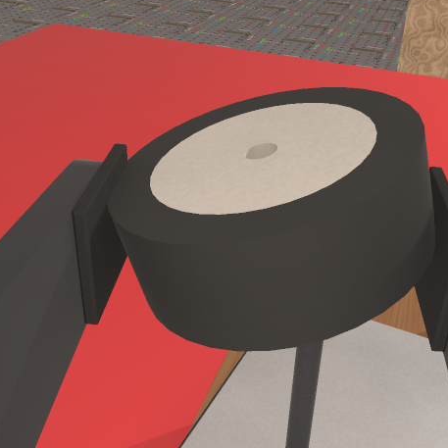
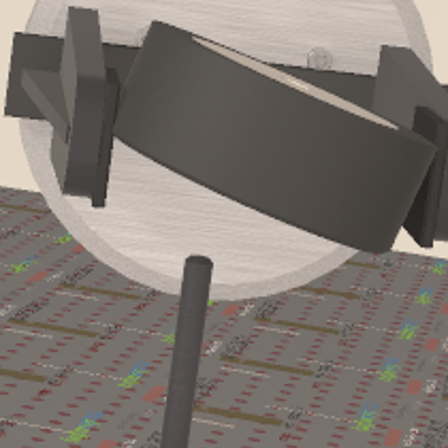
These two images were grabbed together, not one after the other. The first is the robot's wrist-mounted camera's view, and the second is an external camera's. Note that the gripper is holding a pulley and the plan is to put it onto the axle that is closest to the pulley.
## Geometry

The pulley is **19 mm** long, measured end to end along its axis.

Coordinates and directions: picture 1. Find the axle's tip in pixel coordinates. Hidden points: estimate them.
(312, 321)
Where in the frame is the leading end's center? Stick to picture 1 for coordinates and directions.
(286, 249)
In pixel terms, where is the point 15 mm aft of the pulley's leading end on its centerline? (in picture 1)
(266, 173)
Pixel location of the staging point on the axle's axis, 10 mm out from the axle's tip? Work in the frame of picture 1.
(318, 275)
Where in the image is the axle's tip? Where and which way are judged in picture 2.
(199, 257)
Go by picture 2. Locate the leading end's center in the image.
(246, 190)
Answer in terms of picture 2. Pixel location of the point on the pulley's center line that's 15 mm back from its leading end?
(284, 106)
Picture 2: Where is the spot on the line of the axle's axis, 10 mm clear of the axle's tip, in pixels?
(207, 197)
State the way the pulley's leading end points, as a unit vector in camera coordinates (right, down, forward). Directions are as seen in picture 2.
[-0.40, 0.91, 0.12]
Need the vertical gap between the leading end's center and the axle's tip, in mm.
13 mm
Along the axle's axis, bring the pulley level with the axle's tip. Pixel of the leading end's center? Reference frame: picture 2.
(235, 265)
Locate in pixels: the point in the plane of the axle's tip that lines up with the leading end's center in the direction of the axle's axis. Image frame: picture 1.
(281, 305)
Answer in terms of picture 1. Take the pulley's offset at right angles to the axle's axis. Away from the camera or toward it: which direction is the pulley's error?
Away from the camera.
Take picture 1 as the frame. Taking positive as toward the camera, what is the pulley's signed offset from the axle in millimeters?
-3 mm
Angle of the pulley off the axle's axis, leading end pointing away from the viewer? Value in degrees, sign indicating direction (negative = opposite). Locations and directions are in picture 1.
+2
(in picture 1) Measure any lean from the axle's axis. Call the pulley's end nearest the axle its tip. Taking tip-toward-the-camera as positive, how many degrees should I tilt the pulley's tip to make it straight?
2 degrees
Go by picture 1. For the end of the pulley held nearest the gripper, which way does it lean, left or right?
left
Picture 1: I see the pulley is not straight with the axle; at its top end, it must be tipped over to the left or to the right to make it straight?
It must be tipped to the right.
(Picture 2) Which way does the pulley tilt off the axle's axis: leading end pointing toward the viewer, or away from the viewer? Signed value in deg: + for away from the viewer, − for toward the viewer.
-3
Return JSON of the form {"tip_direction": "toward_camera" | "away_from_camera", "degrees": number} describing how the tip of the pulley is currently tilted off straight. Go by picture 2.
{"tip_direction": "toward_camera", "degrees": 3}
